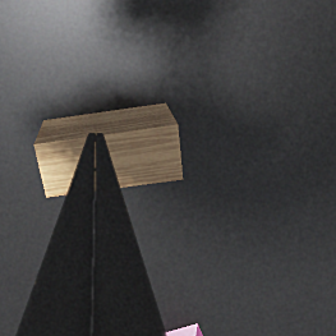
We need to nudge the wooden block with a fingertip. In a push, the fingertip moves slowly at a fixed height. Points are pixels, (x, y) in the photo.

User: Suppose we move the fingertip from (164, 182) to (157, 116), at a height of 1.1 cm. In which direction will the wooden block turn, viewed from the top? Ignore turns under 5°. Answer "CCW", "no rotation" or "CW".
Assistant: CCW
